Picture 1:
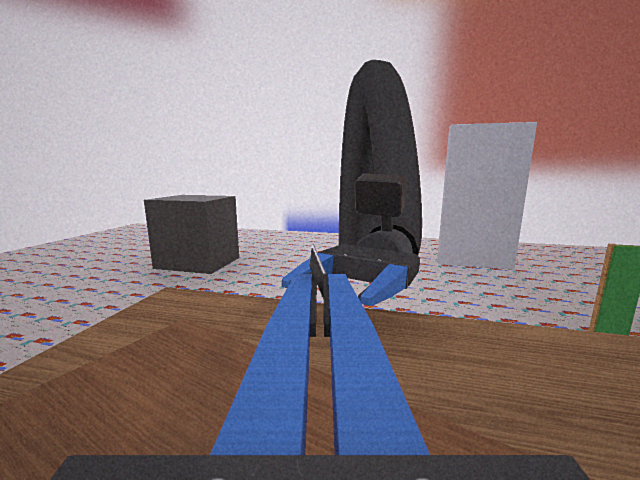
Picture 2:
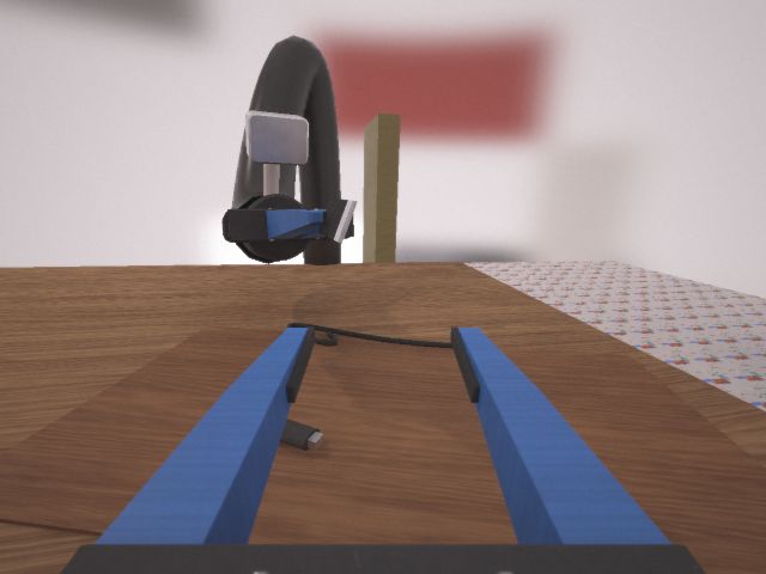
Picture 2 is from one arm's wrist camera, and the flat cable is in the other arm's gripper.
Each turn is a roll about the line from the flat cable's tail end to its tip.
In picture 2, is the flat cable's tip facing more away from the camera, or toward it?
toward
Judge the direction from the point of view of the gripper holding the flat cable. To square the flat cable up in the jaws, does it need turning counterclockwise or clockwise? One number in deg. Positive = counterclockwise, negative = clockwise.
-21
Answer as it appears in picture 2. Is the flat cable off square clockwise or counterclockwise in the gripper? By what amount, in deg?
clockwise, 21 degrees
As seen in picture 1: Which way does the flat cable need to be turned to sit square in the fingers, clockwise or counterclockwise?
clockwise
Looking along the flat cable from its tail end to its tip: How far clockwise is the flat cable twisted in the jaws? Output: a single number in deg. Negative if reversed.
-21
